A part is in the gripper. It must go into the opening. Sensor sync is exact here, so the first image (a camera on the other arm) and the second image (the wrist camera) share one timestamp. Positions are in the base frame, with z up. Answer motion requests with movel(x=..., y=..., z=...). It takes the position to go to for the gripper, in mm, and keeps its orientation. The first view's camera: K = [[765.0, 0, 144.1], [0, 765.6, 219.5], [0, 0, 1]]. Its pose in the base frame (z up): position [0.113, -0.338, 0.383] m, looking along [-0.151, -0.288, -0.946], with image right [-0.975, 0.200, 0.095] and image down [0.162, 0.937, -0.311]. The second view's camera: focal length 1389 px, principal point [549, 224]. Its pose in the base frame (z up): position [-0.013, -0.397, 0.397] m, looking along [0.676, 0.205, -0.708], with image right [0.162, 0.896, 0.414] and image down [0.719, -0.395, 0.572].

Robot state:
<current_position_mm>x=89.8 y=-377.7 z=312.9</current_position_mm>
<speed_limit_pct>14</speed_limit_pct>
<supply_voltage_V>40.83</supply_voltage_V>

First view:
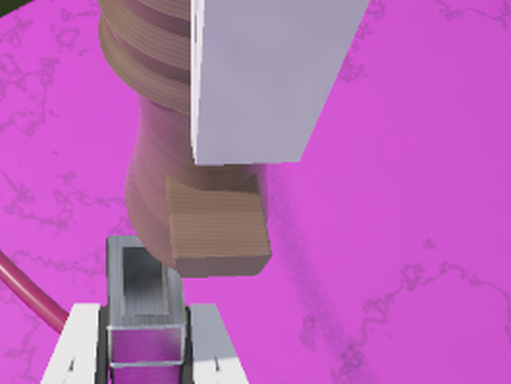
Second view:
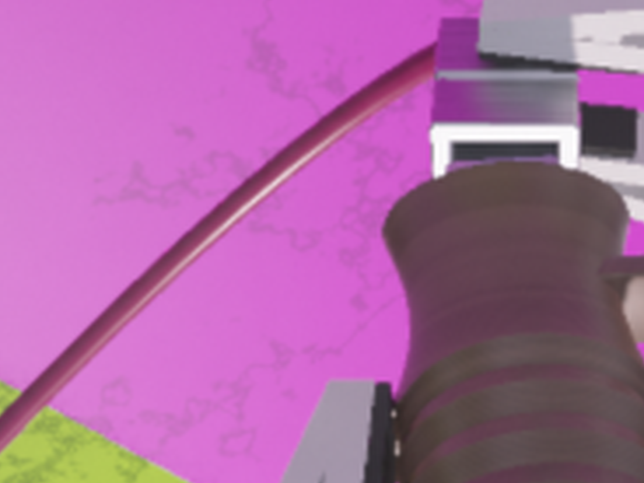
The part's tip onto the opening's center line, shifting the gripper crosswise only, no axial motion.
movel(x=96.6, y=-378.6, z=312.5)

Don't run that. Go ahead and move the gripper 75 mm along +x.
movel(x=164.8, y=-377.7, z=312.9)
